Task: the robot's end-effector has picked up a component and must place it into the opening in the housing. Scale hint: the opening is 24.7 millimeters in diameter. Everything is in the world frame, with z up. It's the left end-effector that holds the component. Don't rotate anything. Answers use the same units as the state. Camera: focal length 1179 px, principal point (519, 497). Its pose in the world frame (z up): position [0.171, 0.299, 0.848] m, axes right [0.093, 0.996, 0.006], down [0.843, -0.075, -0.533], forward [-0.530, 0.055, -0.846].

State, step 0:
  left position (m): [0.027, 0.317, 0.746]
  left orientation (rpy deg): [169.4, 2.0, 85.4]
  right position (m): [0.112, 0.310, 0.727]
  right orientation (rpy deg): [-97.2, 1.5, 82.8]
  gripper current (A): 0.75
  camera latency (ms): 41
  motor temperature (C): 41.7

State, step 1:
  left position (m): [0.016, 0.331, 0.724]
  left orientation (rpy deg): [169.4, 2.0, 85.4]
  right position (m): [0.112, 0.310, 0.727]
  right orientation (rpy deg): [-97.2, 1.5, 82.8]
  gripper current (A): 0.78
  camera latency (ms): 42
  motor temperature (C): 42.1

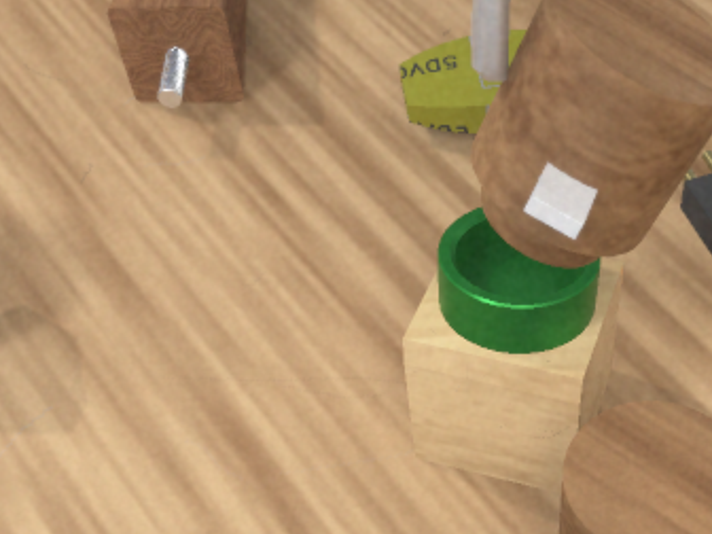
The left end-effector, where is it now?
[0.016, 0.331, 0.724]
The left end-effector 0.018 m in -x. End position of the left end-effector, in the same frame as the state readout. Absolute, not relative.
[-0.002, 0.331, 0.724]
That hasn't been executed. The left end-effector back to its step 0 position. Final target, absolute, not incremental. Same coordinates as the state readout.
[0.027, 0.317, 0.746]
